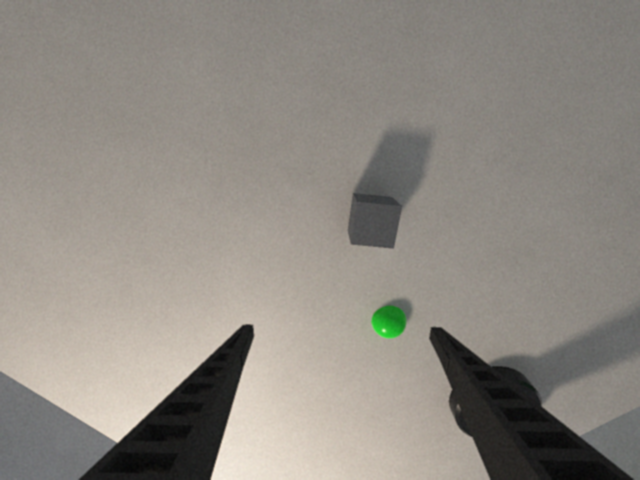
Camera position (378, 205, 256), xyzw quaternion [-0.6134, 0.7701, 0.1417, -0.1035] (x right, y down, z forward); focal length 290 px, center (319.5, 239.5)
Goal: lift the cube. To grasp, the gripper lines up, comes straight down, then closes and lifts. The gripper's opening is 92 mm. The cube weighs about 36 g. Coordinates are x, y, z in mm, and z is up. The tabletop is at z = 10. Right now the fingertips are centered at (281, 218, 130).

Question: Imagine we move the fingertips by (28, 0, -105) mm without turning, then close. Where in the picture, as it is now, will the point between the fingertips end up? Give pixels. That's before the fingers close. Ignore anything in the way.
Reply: (327, 223)

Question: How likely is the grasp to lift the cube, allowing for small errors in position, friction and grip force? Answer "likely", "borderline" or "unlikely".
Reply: unlikely
